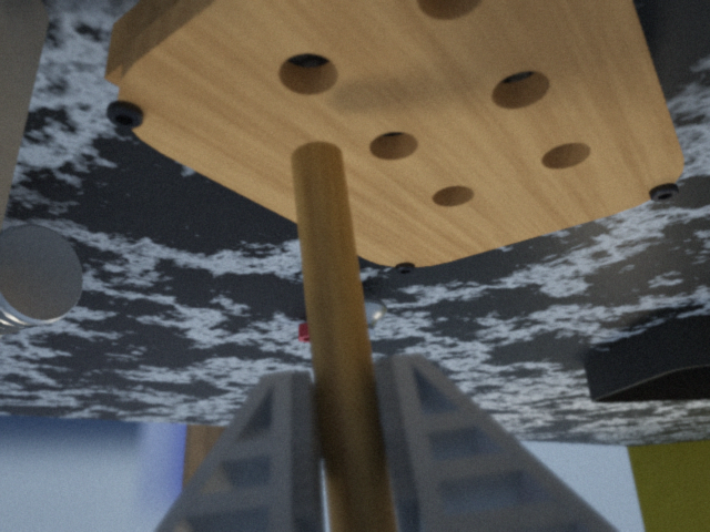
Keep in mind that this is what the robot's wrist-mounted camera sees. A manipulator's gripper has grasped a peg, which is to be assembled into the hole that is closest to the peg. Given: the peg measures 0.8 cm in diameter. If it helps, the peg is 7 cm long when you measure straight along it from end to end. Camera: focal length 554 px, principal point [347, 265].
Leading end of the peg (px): [316, 157]
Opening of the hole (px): [308, 75]
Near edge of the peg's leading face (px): [316, 141]
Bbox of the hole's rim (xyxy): [278, 53, 338, 95]
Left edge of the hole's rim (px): [278, 74]
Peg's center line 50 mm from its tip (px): [360, 505]
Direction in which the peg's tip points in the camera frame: [-0.13, -0.91, 0.39]
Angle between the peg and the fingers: 28°
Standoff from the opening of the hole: 11 mm
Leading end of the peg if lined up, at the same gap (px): [308, 134]
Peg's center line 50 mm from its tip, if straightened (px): [321, 508]
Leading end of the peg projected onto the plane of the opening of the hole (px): [315, 100]
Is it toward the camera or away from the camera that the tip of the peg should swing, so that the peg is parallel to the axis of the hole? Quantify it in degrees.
Toward, 1°
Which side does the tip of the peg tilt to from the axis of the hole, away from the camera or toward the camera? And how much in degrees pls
Away, 1°
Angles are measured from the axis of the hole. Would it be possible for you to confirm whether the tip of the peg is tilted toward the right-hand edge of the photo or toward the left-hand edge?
It is tilted toward the left-hand edge.
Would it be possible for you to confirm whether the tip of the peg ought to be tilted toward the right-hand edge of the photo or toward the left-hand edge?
It ought to be tilted toward the right-hand edge.
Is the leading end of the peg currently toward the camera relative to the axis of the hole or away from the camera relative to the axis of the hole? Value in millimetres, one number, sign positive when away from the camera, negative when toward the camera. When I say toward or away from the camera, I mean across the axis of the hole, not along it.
6
